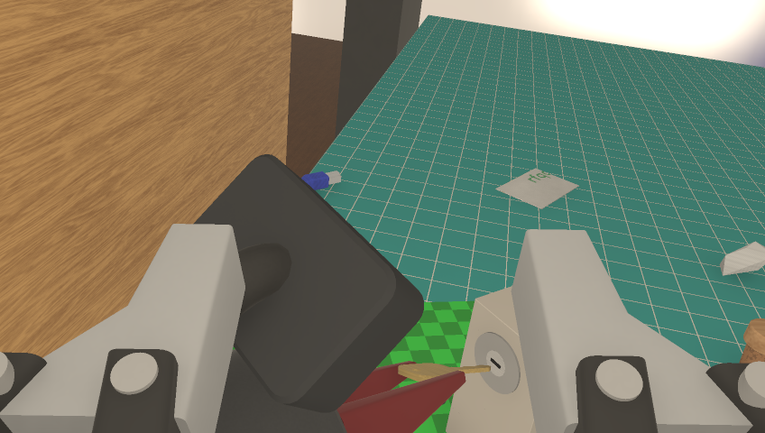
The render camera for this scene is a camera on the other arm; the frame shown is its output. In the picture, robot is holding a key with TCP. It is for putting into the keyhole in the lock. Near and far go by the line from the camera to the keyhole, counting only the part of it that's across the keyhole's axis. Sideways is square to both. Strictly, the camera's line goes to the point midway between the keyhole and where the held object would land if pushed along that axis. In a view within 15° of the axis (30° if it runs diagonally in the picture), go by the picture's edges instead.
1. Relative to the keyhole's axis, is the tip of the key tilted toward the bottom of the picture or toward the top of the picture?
down
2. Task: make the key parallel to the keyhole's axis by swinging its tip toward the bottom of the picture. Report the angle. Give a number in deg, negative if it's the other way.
-14
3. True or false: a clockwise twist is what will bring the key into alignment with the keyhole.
True
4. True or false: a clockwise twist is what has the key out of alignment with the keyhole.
False
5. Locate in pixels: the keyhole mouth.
[495, 363]
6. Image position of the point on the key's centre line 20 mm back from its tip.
[456, 370]
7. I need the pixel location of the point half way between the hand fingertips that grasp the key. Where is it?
[437, 370]
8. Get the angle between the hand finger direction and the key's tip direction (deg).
18°
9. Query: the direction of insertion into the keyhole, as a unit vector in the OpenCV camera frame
[0.83, -0.19, 0.53]
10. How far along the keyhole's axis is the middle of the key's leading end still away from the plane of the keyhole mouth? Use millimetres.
5 mm
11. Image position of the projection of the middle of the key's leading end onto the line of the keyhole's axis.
[488, 366]
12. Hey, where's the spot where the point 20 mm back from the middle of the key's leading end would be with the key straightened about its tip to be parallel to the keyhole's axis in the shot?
[457, 381]
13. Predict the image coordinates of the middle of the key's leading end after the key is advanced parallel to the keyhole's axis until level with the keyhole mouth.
[496, 364]
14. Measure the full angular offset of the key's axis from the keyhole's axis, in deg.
14°
